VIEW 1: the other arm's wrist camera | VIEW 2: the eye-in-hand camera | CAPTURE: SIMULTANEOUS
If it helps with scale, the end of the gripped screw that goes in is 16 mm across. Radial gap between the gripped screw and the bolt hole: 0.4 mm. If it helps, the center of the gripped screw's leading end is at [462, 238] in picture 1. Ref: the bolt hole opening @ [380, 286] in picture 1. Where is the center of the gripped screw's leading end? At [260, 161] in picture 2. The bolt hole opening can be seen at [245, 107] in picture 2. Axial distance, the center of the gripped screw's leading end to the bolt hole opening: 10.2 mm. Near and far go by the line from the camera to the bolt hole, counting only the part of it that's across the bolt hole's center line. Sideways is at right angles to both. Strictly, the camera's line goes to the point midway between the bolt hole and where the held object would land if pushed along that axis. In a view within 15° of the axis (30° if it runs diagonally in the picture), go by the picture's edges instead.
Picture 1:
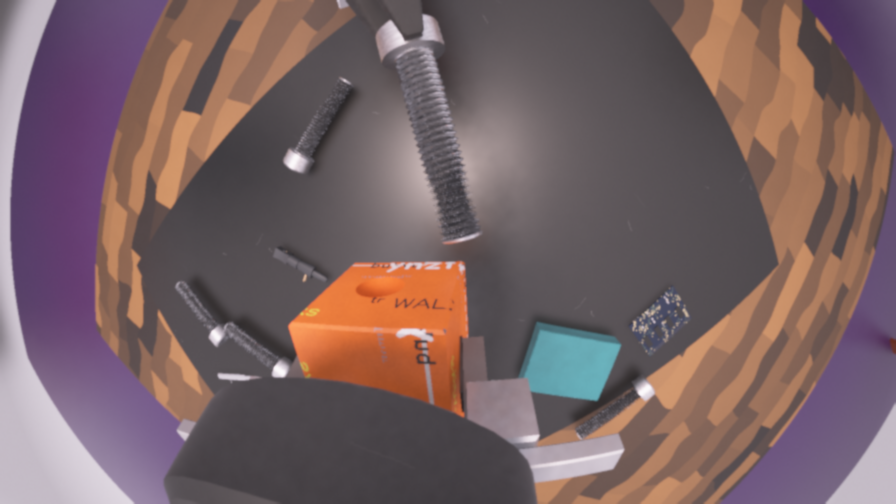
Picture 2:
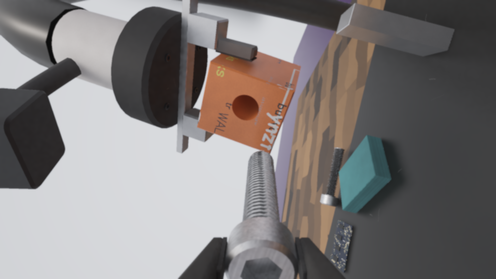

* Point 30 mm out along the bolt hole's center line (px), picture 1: [368, 198]
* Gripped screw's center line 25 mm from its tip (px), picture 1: [445, 172]
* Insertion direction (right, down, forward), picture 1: [0.07, 0.95, 0.31]
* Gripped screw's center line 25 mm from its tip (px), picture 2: [260, 181]
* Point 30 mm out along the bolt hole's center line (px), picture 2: [231, 130]
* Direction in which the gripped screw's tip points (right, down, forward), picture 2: [0.04, -0.35, 0.94]
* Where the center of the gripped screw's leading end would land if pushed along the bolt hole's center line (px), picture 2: [263, 153]
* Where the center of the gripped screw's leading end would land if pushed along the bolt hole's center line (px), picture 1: [464, 264]
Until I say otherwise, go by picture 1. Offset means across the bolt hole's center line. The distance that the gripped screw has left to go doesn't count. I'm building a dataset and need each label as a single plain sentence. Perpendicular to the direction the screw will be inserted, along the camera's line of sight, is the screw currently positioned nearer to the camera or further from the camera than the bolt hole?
It is positioned further from the camera.
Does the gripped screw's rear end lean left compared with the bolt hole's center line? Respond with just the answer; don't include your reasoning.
Yes
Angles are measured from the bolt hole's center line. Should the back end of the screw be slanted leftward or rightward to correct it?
It should be slanted rightward.
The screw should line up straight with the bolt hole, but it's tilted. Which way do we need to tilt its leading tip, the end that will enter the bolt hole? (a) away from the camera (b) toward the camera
a
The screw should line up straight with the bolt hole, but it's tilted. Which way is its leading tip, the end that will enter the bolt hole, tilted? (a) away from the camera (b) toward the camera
b
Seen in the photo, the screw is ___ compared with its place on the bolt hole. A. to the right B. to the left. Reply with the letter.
A
